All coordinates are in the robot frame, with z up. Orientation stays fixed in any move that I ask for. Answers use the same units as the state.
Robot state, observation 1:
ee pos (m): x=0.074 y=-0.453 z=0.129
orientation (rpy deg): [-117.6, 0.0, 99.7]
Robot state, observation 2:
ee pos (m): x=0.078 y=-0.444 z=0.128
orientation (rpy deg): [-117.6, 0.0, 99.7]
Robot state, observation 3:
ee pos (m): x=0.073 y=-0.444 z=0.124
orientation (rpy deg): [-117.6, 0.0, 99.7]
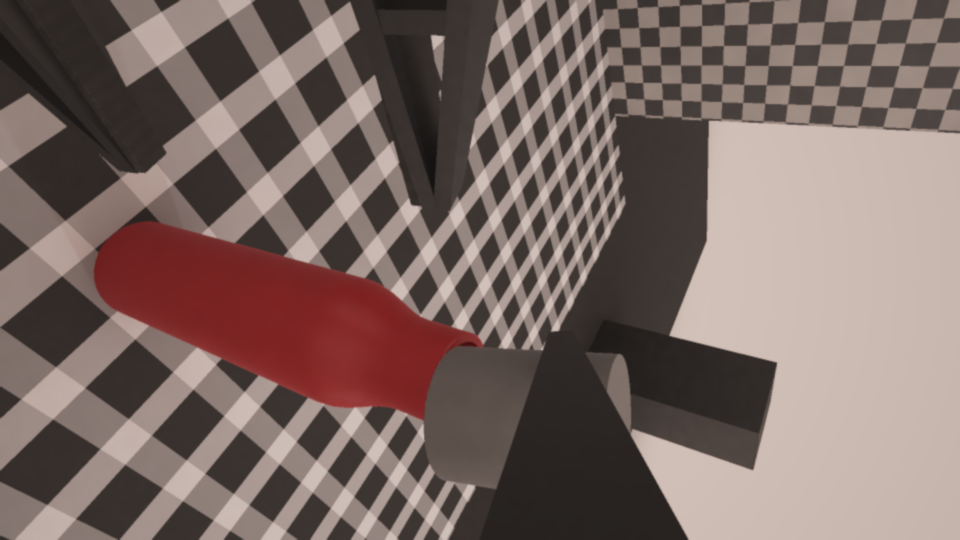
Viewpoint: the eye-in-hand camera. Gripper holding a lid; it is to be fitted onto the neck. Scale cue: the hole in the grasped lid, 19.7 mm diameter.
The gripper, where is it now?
x=0.073 y=-0.444 z=0.124

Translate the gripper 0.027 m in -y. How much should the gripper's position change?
x=0.000 y=-0.027 z=0.000

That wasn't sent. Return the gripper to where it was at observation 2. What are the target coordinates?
x=0.078 y=-0.444 z=0.128
